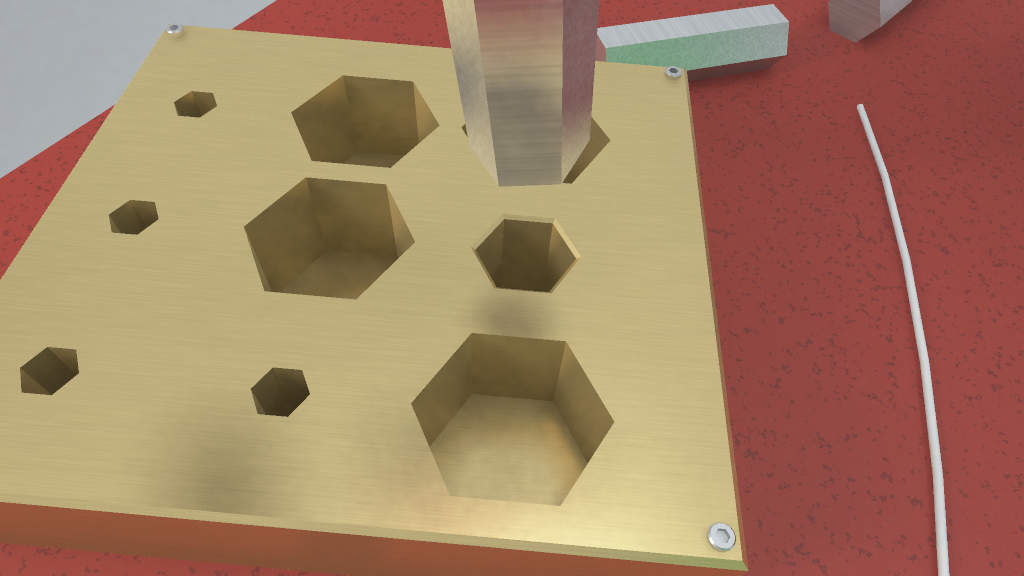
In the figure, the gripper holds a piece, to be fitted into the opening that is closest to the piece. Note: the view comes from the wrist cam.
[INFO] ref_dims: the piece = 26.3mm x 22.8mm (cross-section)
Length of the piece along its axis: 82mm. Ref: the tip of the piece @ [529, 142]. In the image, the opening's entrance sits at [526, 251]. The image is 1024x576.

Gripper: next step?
Tilt the piece's top 5.3 degrees right and 9.3 degrees away from the camera, pivoting on its lower end. Twist it 4.5 degrees clockwise, as seen from its top. Move the piece 1.7 mm right and 1.3 mm towards the camera. Then push it straight in.
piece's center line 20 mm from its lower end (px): [525, 75]
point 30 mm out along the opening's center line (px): [534, 168]
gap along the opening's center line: 36.4 mm
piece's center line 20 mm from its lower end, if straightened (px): [536, 64]
